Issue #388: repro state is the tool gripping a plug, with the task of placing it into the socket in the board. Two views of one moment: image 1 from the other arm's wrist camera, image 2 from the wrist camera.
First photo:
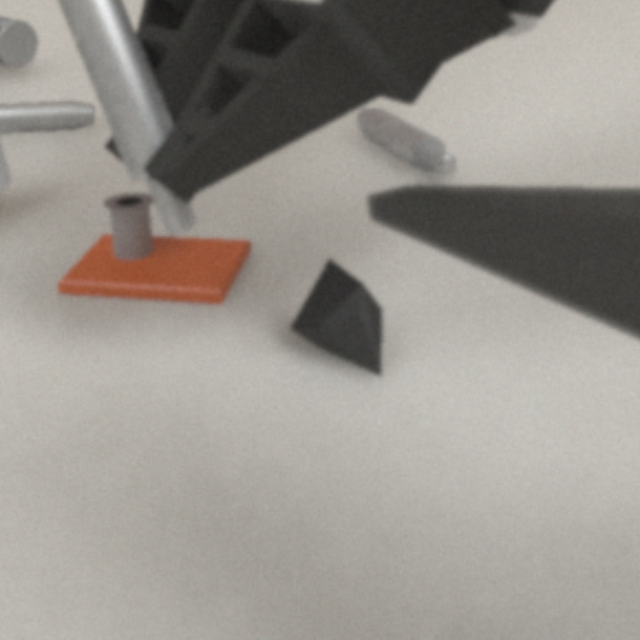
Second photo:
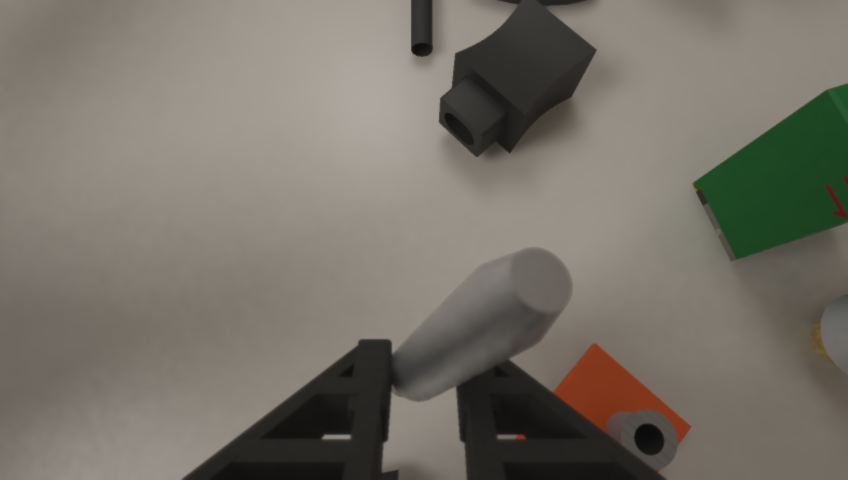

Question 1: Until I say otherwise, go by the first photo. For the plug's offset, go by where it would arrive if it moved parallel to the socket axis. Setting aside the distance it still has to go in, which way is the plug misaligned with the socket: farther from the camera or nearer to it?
Nearer

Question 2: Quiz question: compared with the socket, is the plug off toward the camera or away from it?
Toward it

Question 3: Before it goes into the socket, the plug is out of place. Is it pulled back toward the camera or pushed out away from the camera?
Pulled back

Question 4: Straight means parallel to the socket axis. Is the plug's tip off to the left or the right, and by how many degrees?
The right, 18°

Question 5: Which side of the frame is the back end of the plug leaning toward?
Left

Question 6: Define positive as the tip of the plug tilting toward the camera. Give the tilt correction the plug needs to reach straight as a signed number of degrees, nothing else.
-11

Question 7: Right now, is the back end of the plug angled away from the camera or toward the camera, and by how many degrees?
Away from the camera, 11 degrees

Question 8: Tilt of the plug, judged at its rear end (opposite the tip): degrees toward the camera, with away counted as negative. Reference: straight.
-11°

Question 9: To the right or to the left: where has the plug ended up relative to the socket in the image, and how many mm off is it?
To the right, 9.9 mm

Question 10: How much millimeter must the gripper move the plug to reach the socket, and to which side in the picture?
9.9 mm to the left

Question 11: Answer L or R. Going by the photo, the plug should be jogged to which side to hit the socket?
L
